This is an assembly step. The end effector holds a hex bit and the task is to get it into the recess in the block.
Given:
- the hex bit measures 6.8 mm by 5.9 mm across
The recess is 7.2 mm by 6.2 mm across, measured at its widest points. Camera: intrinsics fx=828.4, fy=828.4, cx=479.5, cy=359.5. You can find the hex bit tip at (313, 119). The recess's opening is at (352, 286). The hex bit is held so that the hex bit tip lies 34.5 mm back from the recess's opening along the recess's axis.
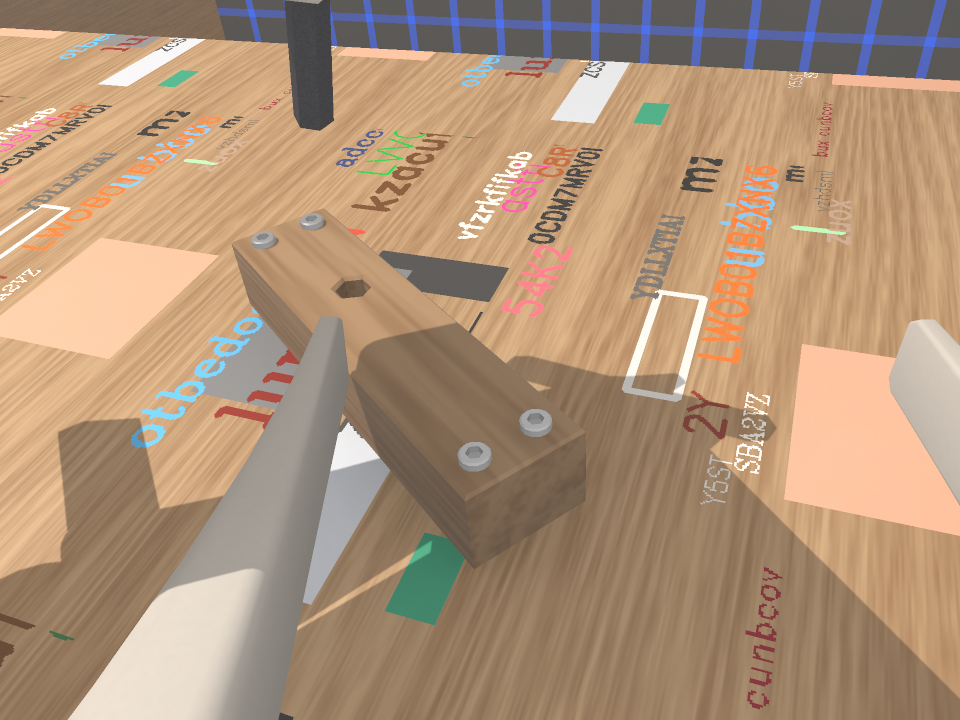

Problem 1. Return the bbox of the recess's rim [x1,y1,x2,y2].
[335, 277, 369, 296]
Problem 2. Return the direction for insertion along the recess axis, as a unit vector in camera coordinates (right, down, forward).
[0.08, 0.77, 0.64]
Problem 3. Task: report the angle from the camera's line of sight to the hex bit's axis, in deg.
50
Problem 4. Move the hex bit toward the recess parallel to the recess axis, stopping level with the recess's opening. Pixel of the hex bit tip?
(349, 287)
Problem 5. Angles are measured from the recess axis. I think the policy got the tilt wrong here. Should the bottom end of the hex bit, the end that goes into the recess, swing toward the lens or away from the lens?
toward
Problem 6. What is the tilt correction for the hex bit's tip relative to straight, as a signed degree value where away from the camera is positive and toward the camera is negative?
-18°
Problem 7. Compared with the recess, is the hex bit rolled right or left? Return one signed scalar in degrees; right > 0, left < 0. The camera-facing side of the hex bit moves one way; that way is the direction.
-9
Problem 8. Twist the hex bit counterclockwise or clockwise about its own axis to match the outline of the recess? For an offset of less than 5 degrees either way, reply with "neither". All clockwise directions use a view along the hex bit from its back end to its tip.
Counterclockwise
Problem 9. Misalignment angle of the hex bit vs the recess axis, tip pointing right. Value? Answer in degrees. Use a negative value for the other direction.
-7
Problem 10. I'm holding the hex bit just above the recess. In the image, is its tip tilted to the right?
No
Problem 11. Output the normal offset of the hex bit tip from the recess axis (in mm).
1
